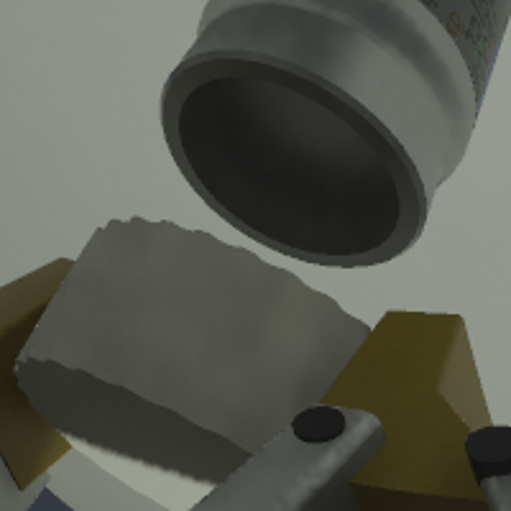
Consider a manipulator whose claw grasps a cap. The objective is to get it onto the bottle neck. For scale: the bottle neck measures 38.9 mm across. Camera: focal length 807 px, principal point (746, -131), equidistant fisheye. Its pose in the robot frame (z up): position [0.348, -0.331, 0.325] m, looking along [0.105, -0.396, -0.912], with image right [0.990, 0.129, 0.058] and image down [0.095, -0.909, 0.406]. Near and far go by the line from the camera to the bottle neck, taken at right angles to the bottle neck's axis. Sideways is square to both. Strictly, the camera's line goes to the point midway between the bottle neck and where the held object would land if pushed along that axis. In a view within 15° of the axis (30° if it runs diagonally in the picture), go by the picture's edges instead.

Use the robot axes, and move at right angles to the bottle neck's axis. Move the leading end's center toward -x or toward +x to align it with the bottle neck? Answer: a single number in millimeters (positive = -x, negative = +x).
-0.4
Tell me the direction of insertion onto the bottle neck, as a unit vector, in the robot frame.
[0.00, 0.00, -1.00]
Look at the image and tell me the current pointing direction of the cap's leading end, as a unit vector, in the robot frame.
[0.01, 0.00, -1.00]
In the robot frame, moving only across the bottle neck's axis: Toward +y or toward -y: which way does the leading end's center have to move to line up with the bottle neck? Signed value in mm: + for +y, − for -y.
9.4
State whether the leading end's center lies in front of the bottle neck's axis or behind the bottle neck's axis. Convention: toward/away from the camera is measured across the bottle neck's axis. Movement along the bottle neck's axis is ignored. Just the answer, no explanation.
Behind
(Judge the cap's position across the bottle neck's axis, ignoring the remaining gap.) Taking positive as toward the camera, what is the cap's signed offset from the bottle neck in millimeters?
-8.4 mm
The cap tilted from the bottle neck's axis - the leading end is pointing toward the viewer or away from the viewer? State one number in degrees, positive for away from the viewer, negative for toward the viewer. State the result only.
-1
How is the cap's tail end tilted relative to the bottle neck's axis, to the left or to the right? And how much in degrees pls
1° left
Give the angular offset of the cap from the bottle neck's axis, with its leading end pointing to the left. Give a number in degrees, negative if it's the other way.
-1
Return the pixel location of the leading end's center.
(244, 342)
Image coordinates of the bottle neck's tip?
(284, 174)
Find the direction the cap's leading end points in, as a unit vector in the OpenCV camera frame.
[-0.04, -0.41, 0.91]
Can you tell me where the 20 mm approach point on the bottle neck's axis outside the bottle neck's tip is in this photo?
(226, 293)
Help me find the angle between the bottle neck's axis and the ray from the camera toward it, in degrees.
54
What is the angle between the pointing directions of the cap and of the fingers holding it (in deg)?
23
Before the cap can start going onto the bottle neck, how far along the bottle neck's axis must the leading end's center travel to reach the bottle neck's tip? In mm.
20.7 mm
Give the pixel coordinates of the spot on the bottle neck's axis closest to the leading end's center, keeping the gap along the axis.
(224, 298)
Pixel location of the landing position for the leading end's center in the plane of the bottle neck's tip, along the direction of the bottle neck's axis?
(297, 221)
